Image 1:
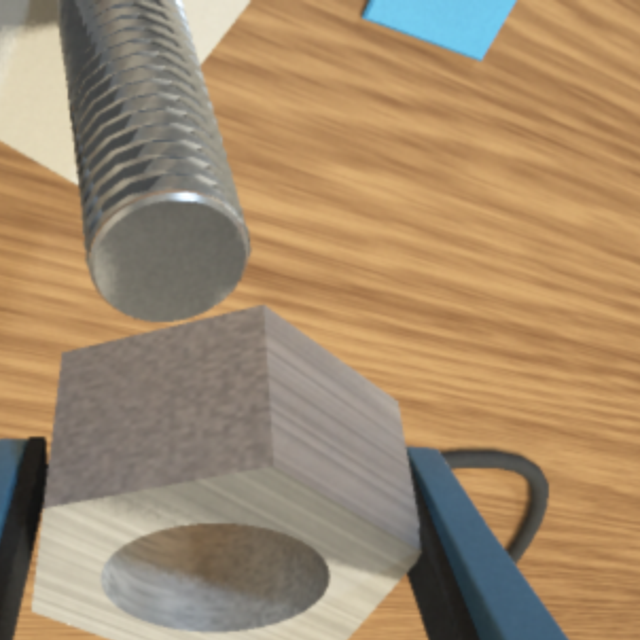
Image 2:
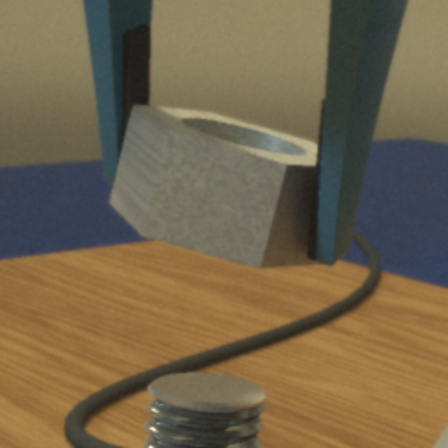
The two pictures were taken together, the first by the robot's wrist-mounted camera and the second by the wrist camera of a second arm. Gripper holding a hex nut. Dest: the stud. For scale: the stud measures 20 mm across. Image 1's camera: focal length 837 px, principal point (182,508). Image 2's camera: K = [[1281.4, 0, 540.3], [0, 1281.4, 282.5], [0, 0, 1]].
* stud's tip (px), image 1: (170,265)
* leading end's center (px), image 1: (212,436)
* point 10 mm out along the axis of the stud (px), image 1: (182,325)
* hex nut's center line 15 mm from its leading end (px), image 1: (214,564)
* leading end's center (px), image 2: (220,234)
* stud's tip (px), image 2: (208,387)
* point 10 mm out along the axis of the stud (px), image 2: (214,329)
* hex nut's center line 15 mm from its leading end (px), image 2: (242,147)
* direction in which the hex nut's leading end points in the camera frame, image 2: [-0.29, 0.94, 0.19]
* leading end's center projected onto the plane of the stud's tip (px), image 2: (204,386)
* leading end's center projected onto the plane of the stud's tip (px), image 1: (177,265)
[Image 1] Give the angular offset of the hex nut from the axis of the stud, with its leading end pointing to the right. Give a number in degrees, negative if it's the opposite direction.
8
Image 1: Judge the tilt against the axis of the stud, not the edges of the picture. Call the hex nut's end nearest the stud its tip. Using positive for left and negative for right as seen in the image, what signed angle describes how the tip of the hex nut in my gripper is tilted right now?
-8°
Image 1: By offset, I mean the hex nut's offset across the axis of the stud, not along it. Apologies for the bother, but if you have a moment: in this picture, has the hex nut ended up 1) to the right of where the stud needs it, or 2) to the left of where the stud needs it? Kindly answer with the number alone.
1
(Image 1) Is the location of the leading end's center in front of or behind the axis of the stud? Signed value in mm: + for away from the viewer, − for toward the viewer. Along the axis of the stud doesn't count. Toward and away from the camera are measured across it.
0
